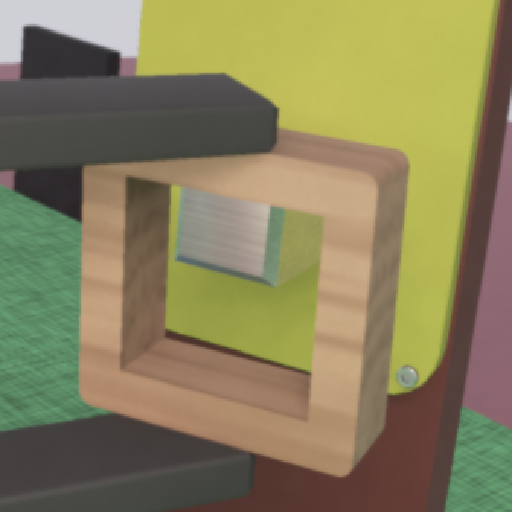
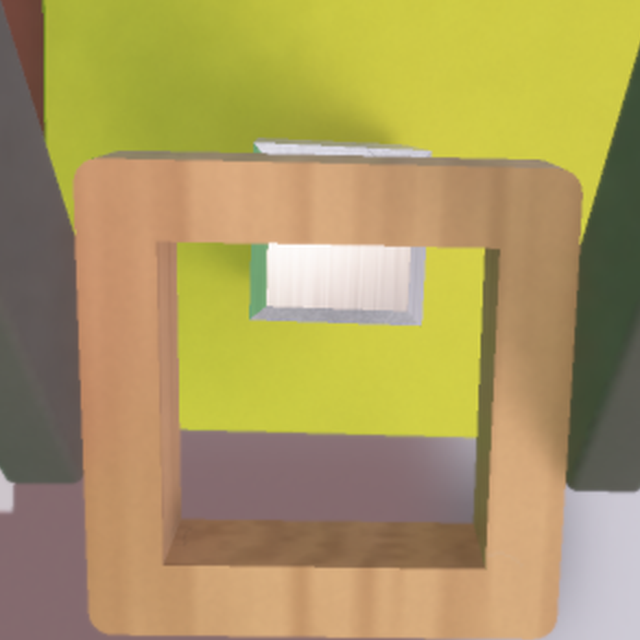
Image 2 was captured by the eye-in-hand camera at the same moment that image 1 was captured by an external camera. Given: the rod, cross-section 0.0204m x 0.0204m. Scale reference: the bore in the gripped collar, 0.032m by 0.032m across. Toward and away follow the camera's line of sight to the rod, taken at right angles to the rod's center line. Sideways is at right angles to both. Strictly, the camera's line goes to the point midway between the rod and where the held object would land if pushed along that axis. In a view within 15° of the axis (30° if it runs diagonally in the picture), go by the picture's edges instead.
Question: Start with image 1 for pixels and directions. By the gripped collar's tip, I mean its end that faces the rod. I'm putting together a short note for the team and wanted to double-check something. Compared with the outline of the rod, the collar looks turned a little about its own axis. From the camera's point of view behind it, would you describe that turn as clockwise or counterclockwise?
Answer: Counterclockwise
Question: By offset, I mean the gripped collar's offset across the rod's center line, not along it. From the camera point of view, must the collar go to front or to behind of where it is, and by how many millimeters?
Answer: To behind, 10.1 mm
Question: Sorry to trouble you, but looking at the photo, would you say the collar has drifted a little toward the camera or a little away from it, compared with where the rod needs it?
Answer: toward
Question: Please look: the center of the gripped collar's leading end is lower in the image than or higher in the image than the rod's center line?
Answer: Lower
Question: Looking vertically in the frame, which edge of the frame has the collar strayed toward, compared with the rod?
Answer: The bottom edge
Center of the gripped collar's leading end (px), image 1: [257, 268]
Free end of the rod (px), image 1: [224, 221]
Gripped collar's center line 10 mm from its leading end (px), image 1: [228, 288]
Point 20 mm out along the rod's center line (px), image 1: [164, 249]
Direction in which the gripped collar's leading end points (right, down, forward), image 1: [0.39, -0.23, 0.89]
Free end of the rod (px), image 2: [340, 237]
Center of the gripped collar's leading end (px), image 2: [329, 378]
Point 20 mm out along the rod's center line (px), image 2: [349, 256]
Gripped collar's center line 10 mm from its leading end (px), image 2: [327, 401]
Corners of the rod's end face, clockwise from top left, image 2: [270, 161], [414, 168], [407, 311], [266, 306]
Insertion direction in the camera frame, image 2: [-0.08, -0.23, 0.97]
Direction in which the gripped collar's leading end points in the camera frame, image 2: [-0.03, -0.25, 0.97]
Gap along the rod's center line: 14.3 mm
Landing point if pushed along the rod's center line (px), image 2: [324, 354]
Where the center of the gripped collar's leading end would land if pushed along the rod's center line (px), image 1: [295, 246]
